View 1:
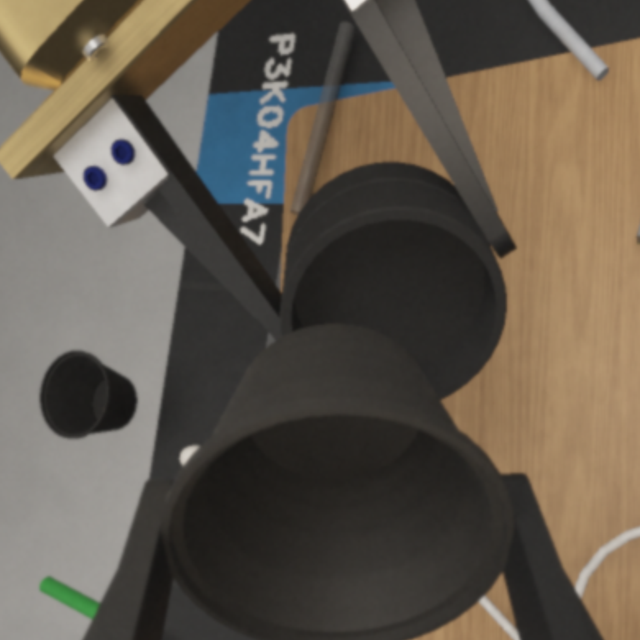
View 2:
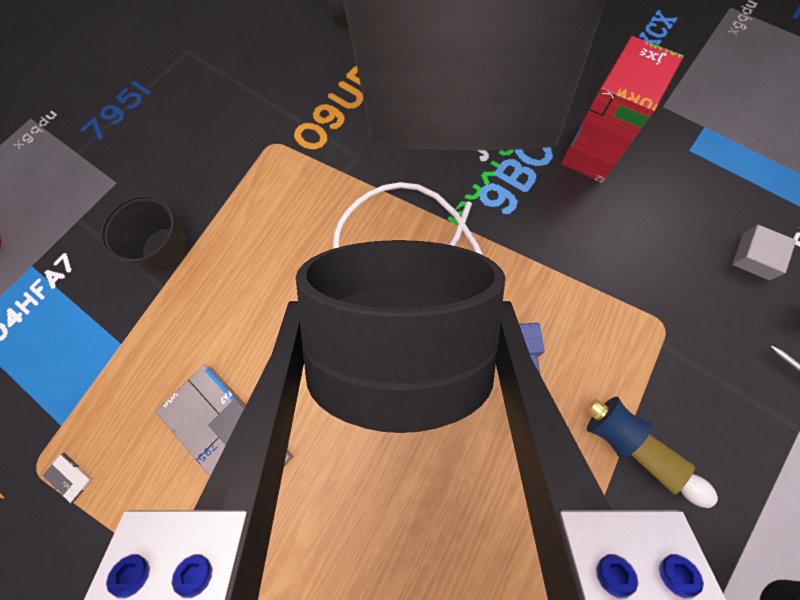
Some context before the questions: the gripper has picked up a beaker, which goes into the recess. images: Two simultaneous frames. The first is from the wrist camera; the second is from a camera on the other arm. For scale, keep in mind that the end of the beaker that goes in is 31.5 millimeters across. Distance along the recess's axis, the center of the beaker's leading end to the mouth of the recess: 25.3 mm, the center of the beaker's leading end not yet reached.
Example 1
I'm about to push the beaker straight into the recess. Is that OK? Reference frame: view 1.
No. Move the beaker 11.7 mm to the right. Then push it straight in.
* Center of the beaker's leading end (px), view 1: (333, 408)
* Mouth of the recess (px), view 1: (393, 321)
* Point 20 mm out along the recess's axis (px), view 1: (402, 378)
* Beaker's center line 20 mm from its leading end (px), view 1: (336, 490)
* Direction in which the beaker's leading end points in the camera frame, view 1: [-0.02, -0.66, 0.75]
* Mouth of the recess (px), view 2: (400, 268)
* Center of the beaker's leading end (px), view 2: (462, 142)
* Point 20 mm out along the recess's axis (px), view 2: (400, 170)
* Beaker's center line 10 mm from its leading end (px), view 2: (466, 78)
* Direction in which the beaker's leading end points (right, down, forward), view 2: [0.00, 0.92, 0.40]
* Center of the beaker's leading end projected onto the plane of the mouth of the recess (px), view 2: (454, 277)
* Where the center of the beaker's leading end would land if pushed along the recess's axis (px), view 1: (332, 332)
